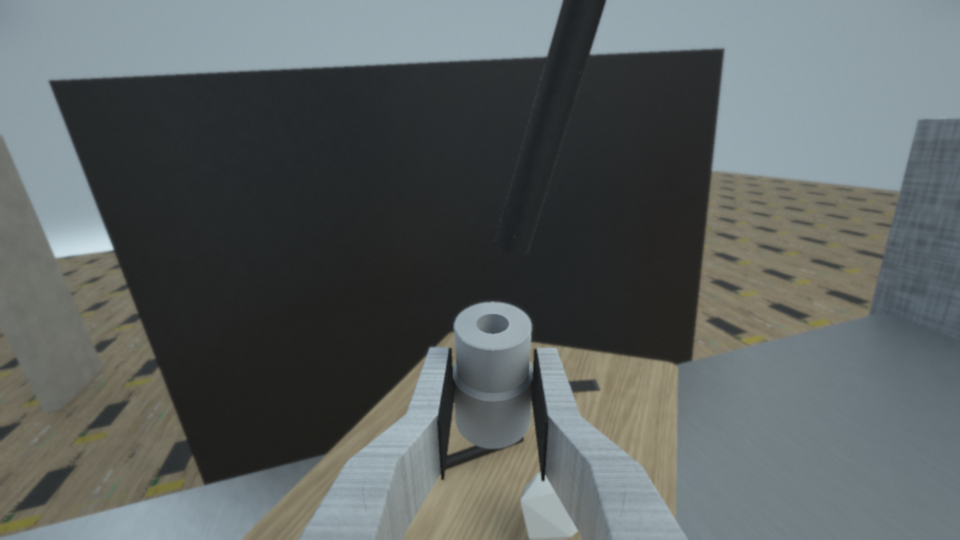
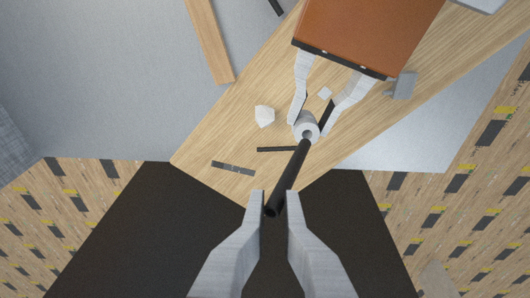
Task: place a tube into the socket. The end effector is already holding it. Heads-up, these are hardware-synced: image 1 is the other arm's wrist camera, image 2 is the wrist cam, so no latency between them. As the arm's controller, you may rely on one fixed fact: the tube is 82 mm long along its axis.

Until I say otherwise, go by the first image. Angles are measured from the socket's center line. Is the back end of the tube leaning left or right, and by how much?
Right, 15°
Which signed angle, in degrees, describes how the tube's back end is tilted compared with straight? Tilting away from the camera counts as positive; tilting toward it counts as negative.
+14°
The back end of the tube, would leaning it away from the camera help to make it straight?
No
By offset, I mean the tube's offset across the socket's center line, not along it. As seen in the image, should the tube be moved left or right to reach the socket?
Left
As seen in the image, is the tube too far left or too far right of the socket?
Too far right
